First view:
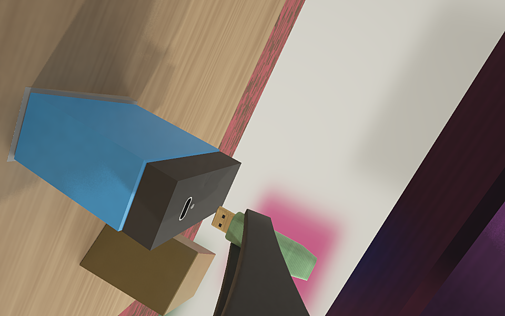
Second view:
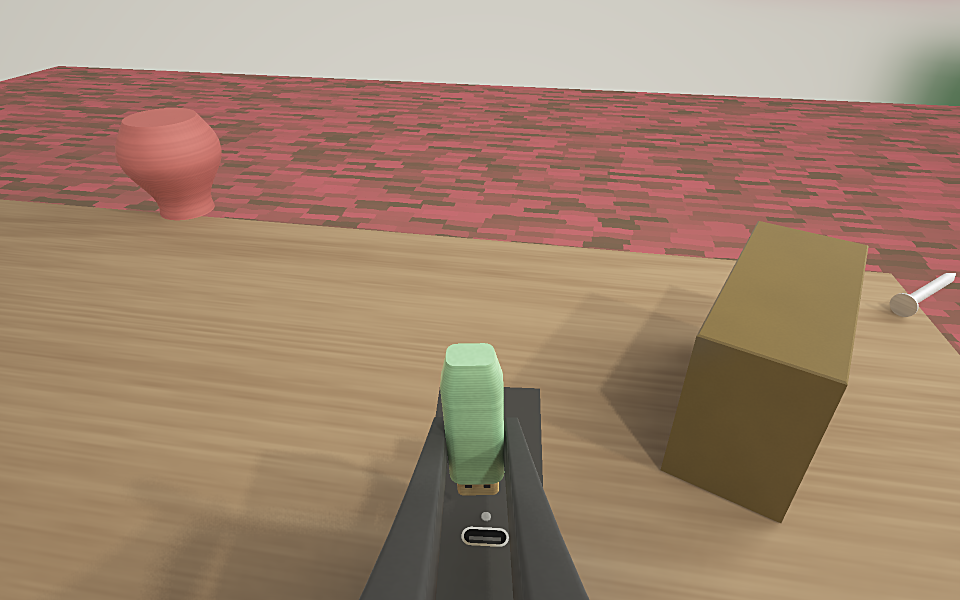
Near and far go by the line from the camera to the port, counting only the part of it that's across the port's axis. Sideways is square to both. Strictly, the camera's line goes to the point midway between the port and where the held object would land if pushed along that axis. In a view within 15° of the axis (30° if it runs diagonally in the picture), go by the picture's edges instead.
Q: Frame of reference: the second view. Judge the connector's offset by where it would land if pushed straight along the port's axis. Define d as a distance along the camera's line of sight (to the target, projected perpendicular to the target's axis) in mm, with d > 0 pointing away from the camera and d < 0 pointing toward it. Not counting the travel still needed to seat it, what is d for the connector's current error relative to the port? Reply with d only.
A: 4.5
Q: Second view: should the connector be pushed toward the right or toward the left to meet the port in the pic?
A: toward the right
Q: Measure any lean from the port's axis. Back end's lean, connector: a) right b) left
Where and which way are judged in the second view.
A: b
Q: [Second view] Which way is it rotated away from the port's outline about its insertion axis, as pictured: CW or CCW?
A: CCW
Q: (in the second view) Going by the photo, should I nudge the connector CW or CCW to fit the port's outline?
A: Nudge it 3° CW.
